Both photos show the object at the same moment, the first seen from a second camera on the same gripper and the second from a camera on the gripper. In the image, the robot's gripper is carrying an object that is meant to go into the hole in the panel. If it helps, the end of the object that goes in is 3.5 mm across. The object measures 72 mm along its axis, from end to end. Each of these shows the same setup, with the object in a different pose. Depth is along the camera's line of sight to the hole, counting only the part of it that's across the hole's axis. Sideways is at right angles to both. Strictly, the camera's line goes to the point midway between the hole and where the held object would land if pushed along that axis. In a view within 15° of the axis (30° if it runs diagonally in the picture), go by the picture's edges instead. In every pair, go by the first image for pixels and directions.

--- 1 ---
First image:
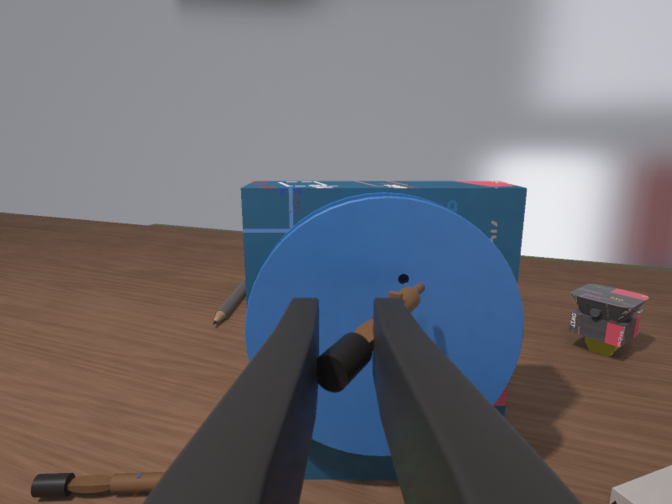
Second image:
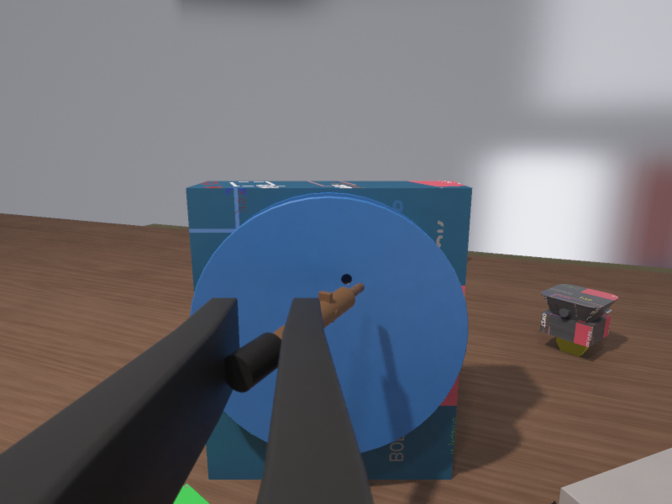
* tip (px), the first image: (420, 287)
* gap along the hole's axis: 10.2 mm

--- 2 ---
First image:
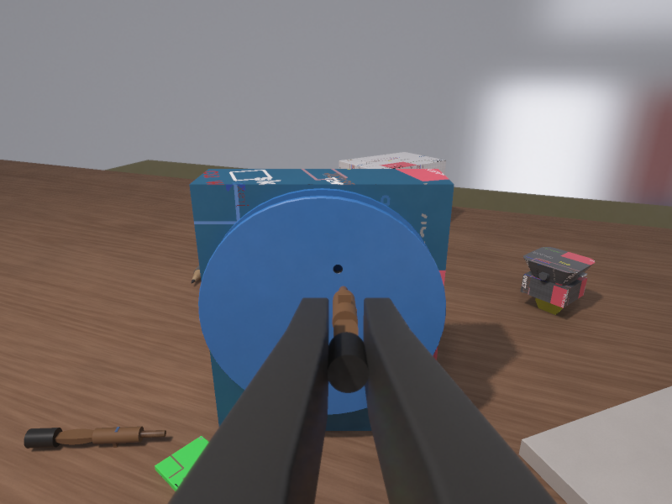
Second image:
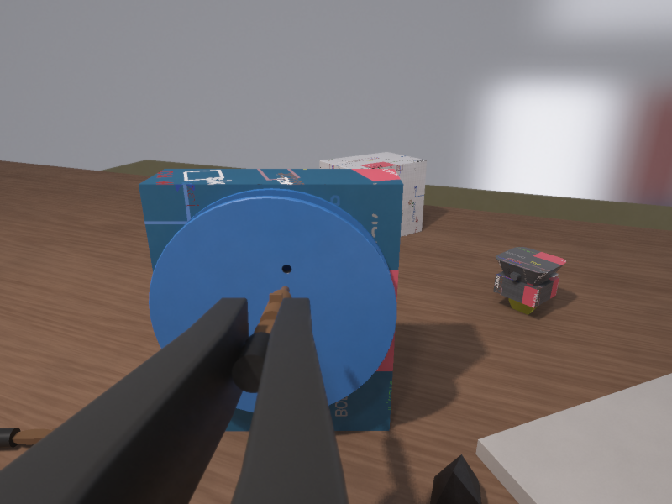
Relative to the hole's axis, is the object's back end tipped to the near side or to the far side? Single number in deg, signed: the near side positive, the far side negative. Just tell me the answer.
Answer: 11
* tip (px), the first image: (343, 290)
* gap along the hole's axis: 25.5 mm

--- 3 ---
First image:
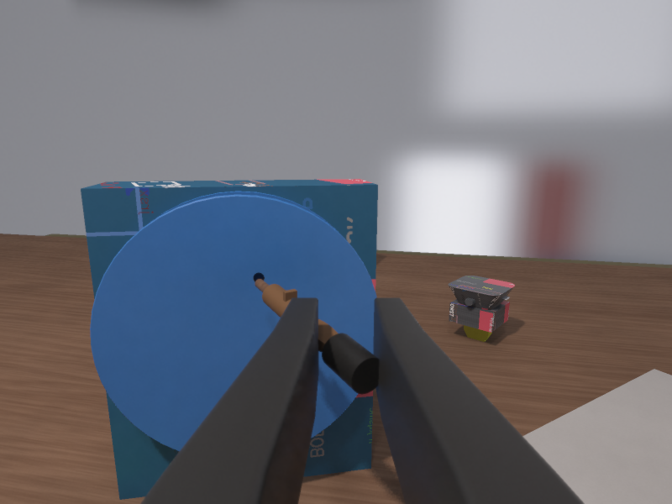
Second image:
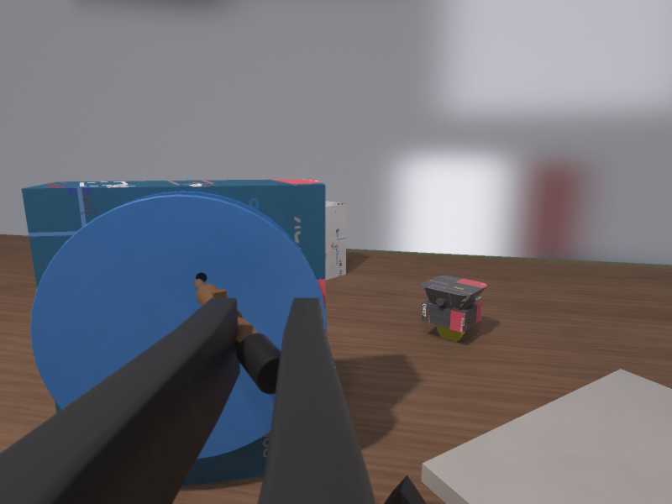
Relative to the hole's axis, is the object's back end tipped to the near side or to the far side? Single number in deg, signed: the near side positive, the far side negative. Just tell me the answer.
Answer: -5
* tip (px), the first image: (259, 283)
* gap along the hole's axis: 10.5 mm

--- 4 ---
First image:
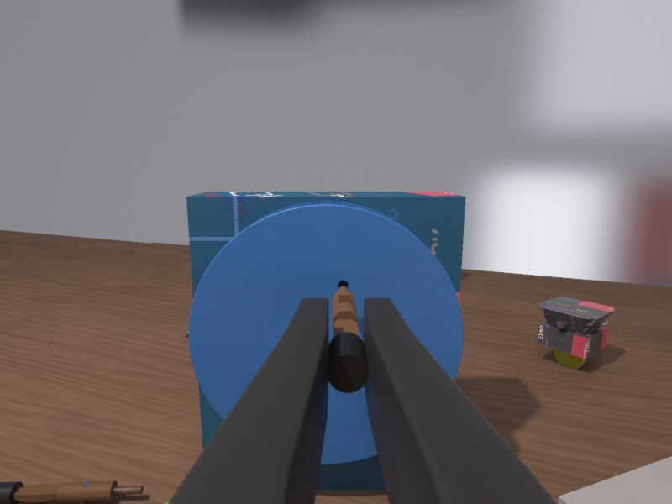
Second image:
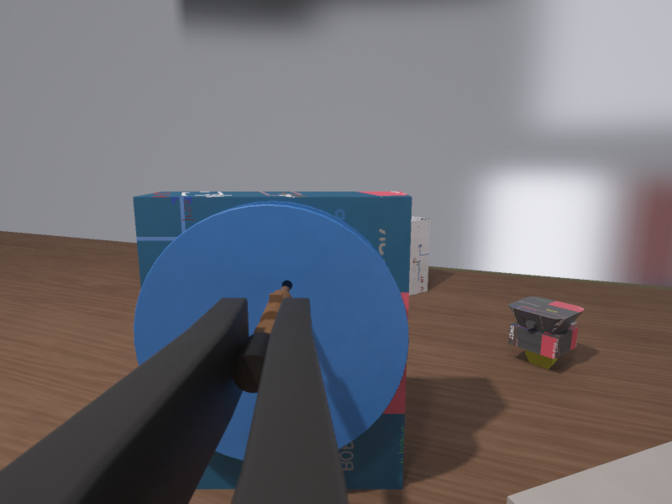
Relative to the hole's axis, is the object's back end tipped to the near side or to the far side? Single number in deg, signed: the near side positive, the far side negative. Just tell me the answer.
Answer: 0
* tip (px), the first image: (343, 290)
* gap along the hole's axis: 7.0 mm
